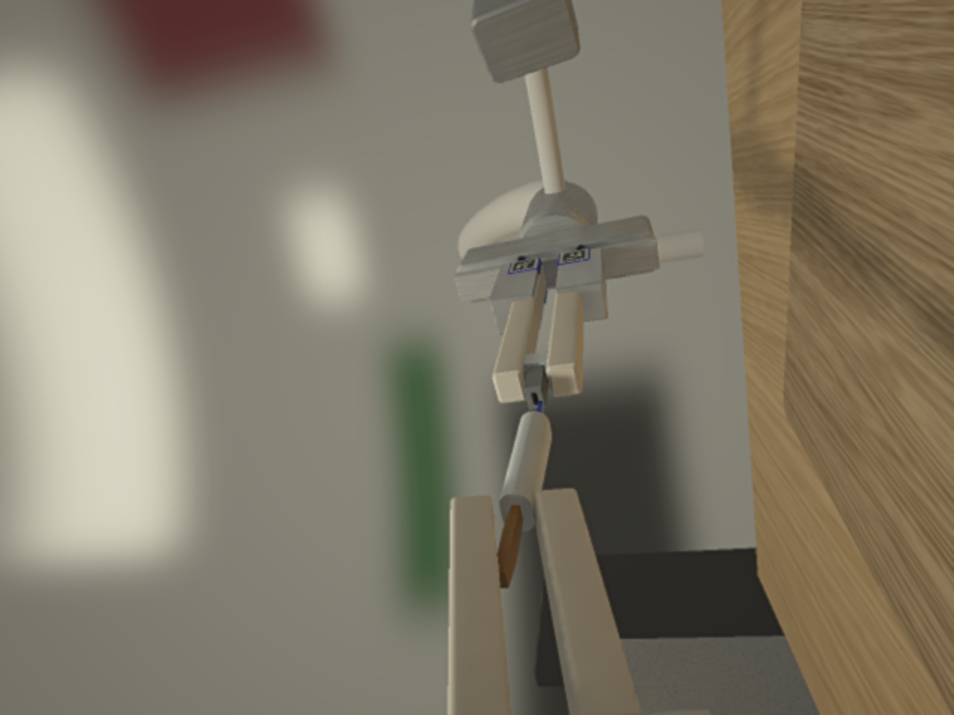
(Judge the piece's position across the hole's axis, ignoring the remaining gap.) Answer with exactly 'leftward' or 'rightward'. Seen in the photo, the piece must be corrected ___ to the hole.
leftward
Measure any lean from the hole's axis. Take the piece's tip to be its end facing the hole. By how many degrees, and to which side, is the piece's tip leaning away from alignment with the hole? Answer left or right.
3.1 degrees, right
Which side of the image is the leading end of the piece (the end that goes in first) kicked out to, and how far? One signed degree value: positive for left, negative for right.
-3.1°
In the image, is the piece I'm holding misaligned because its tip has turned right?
Yes
